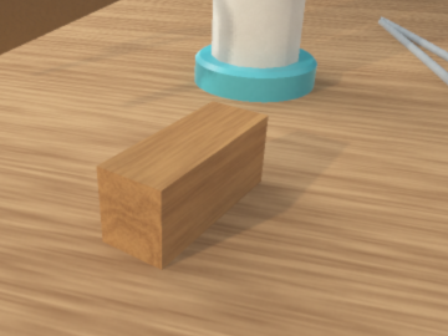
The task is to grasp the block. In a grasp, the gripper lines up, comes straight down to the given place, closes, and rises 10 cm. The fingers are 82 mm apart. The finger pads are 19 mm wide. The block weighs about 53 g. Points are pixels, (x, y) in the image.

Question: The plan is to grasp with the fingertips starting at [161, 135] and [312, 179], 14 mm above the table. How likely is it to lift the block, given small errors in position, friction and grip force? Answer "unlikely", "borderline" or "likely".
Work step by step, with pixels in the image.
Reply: Way in: clear.
The fingers overlap it by 21 mm from their tips.
Width at the pads: 30 mm
Once gripped, the pads press on it head-on.
Weight: about 53 g
Center of mass: [190, 174], 34 mm horizontally from the middle of where it's gripped
The pads can hold that.
Answer: likely
